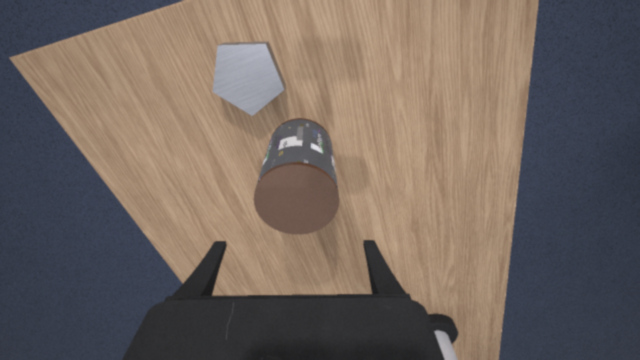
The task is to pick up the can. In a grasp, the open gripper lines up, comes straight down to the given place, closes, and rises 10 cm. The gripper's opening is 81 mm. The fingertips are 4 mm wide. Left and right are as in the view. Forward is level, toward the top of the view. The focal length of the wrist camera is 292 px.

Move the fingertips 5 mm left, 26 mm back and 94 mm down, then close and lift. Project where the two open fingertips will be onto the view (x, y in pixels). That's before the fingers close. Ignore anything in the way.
[251, 191] and [340, 191]

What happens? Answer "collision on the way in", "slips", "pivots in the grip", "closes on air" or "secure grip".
secure grip
